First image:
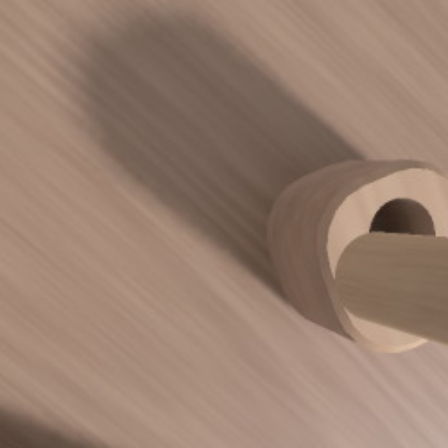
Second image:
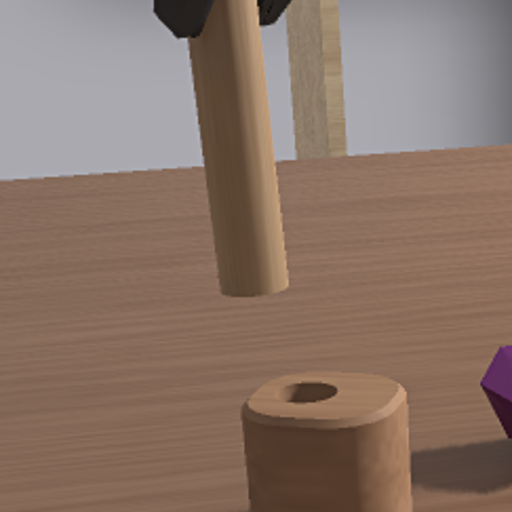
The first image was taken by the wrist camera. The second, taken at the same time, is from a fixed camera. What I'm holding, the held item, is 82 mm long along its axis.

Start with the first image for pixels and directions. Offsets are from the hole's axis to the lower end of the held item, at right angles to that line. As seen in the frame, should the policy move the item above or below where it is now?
Above
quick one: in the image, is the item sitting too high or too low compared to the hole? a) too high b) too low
b
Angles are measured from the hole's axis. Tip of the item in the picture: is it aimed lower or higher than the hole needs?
lower
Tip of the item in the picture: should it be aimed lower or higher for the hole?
higher
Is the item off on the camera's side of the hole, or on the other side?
the camera's side
